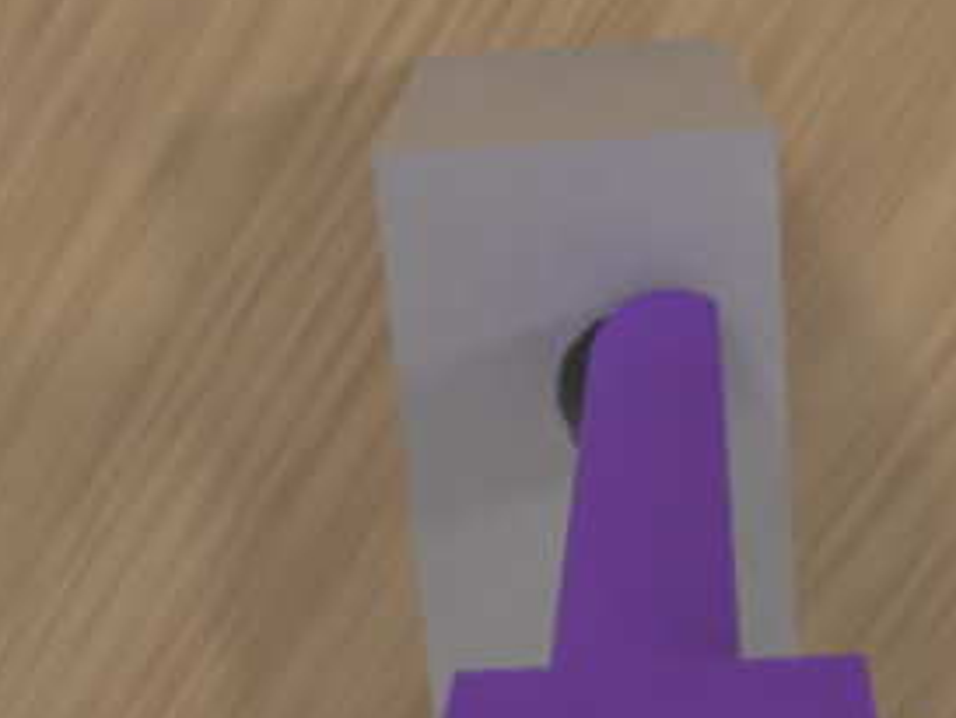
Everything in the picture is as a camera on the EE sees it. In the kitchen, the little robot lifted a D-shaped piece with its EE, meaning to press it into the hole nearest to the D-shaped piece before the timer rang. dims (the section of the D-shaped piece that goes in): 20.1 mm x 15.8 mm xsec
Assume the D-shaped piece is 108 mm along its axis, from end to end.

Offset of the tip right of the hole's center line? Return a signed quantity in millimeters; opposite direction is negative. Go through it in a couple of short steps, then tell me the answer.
Tip at [673, 366], hole at [645, 391]
Gap along the axis ≈ 1.1 mm
Pushed straight in, it lands at [672, 363]
Its miss has a component of 31.2 px right
Scale that way ≈ 8.32 px/mm
Offset = 31.2 / 8.32 = 3.8 mm
Answer: 3.8

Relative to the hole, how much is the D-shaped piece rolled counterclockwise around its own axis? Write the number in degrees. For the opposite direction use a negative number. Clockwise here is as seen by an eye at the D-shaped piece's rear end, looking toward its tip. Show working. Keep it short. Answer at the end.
Across its tip, its midline runs from [607, 369] to [739, 363]
Matched to the hole, that would run from [607, 369] to [739, 363]
So it's rolled about 0°
Answer: 0

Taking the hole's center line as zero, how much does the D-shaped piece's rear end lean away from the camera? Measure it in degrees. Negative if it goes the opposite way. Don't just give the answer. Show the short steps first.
Tip at [673, 366]
50 mm back along its center line: [671, 616]
If it were straight, that would be at [717, 587]
The difference has a component of 21.3 px away from the camera
At about 10.2 px/mm, that's 21.3 / 10.2 = 2.1 mm
Its rear end leans asin(2.1 / 50) = 2° that way, so its tip points toward the camera
Answer: 2

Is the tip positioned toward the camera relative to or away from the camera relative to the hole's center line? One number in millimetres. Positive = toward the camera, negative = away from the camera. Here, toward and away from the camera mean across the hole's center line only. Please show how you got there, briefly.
Tip at [673, 366], hole at [645, 391]
Gap along the axis ≈ 1.1 mm
Pushed straight in, it lands at [672, 363]
Its miss has a component of 23.2 px toward the camera
Scale that way ≈ 7.72 px/mm
Offset = 23.2 / 7.72 = 3.0 mm
Answer: 3.0

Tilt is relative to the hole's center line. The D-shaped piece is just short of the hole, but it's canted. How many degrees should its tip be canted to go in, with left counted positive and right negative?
+5°
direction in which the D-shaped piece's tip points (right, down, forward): [0.00, -0.30, 0.95]
